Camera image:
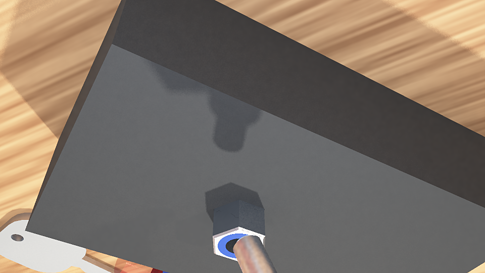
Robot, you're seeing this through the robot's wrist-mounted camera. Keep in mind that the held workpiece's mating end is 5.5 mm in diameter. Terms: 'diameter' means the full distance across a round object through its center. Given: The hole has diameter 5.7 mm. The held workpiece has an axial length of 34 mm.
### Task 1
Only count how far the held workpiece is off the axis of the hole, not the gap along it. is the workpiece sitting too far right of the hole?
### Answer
yes
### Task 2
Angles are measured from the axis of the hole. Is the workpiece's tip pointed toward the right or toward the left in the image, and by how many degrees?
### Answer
Toward the left, 21°
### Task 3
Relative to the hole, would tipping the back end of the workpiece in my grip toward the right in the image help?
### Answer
No
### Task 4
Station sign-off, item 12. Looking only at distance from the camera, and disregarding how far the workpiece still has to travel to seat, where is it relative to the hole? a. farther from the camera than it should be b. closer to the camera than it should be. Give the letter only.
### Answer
b
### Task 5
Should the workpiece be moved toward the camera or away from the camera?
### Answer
away from the camera
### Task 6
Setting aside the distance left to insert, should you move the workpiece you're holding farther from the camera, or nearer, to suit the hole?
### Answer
Farther
